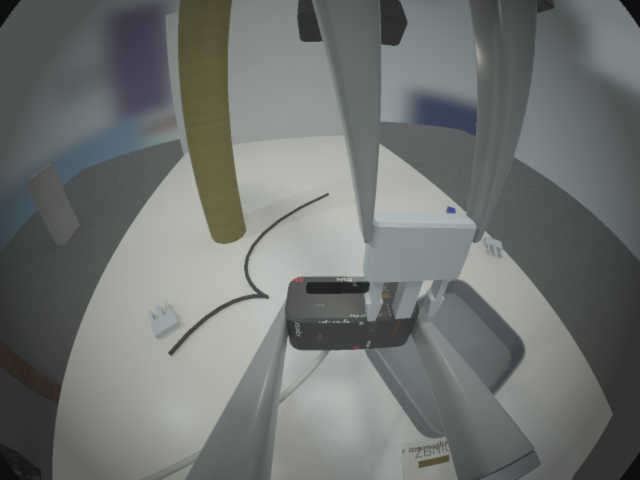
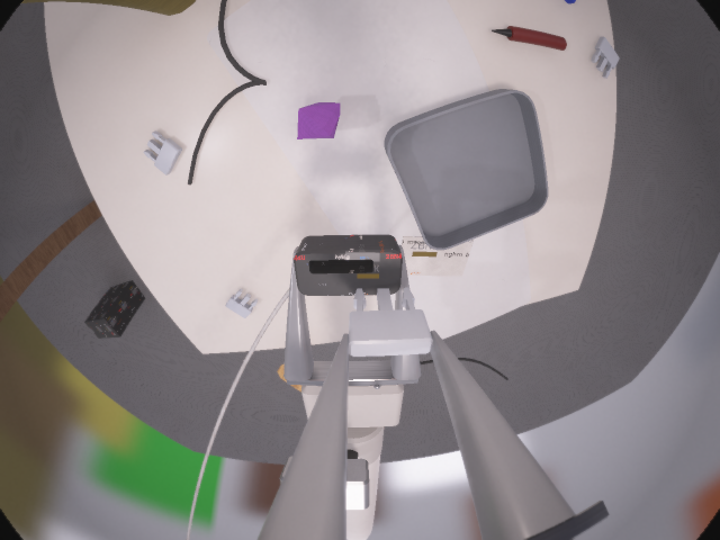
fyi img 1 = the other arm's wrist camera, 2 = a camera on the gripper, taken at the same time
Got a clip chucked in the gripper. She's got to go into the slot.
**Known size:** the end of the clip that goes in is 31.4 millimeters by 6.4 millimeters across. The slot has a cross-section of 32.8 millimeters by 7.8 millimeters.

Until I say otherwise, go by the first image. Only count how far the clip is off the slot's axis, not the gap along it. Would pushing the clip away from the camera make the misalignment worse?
No
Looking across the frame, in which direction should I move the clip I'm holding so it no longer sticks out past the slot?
To the left.
